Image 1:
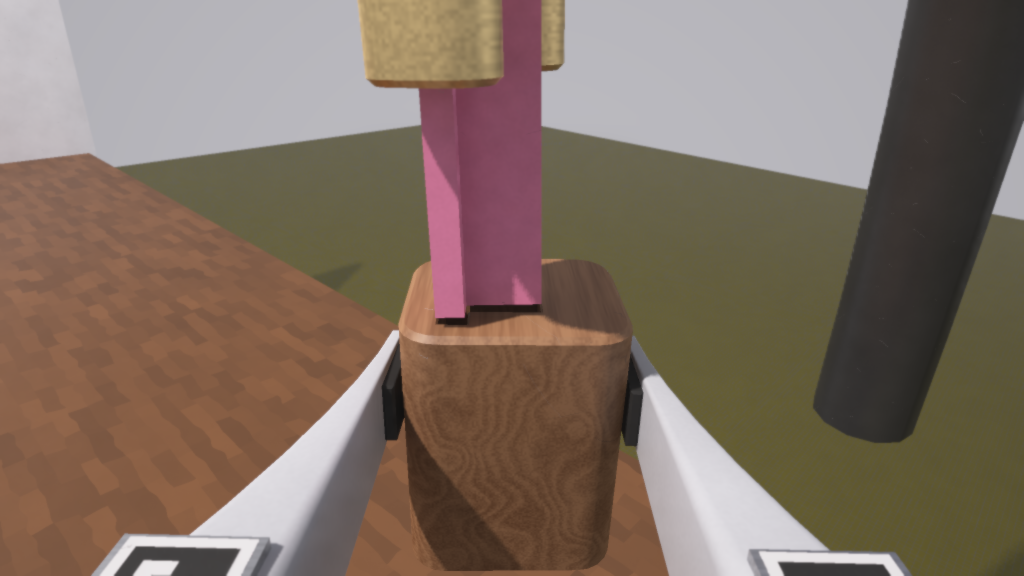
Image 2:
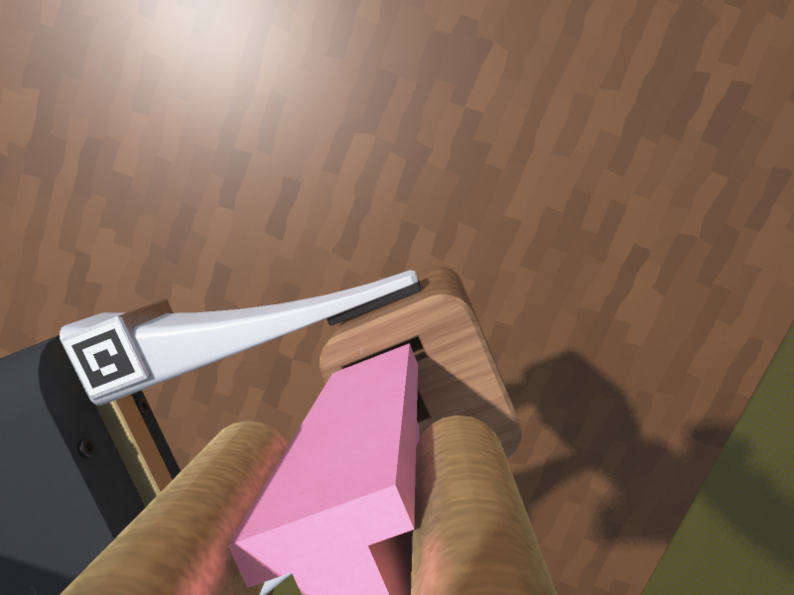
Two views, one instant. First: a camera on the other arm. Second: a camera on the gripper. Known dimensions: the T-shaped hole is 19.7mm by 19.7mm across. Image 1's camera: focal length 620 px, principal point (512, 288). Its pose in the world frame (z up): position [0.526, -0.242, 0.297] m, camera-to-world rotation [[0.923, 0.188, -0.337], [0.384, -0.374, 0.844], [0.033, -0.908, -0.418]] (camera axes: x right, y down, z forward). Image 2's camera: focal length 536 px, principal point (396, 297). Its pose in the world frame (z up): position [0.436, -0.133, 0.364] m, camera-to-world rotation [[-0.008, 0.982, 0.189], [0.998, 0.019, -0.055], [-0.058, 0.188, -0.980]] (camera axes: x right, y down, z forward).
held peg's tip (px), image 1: (490, 295)
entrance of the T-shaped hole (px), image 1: (490, 300)
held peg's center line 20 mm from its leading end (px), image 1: (487, 195)
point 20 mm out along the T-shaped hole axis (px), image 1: (491, 204)
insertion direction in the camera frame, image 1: [-0.02, 0.91, 0.42]
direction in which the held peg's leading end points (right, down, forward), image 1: [0.02, 0.92, 0.39]
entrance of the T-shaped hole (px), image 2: (396, 389)
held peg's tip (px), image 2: (386, 396)
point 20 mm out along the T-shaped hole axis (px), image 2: (390, 423)
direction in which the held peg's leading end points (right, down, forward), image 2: [0.04, -0.13, 0.99]
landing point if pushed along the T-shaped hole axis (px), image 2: (387, 392)
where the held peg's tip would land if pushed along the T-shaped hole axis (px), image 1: (490, 306)
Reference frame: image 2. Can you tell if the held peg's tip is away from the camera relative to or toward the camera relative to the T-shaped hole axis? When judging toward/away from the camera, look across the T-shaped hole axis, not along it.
away
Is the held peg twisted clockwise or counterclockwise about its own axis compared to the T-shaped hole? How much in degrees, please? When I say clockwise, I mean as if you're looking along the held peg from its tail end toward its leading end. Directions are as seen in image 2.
1° clockwise
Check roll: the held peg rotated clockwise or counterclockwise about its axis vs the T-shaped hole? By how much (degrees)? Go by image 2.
1° clockwise
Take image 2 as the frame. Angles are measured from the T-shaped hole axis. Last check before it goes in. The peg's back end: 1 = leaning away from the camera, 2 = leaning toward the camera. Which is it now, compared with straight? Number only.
2
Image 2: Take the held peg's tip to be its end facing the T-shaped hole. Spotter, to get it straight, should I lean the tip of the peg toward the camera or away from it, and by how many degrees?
Toward the camera, 3°
